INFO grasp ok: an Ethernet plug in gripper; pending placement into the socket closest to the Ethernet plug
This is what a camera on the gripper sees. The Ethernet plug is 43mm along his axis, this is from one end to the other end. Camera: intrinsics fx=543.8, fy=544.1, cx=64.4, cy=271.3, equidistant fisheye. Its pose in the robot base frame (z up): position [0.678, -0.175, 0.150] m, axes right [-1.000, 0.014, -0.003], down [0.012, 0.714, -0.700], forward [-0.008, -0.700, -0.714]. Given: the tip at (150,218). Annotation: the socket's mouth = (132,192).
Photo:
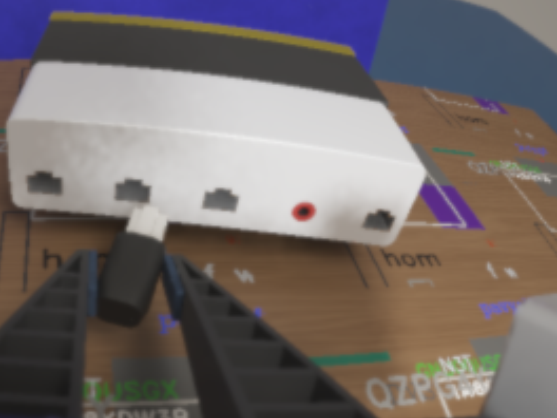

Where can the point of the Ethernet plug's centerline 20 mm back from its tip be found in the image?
(136,258)
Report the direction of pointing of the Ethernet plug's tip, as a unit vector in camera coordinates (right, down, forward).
[0.33, -0.71, 0.62]
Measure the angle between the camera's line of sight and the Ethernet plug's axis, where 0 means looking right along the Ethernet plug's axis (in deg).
43
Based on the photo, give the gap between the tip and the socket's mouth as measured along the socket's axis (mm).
13
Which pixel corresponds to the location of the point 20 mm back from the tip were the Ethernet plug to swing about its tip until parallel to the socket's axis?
(149,258)
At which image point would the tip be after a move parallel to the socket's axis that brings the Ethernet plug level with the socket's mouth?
(151,195)
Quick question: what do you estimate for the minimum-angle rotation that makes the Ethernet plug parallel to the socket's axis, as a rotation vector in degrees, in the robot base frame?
[3, 0, 11]
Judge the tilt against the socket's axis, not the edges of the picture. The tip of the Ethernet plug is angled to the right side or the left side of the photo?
It is angled to the right side.
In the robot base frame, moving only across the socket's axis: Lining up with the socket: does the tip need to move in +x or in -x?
+x
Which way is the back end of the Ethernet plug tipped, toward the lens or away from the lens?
Away from the lens
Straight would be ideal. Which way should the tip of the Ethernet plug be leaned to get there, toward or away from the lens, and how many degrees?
Away from the lens, 3°
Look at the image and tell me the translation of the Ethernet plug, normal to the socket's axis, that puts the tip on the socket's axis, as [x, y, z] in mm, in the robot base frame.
[6.7, -1.0, 0.5]
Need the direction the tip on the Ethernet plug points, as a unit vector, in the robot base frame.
[-0.35, -0.94, 0.06]
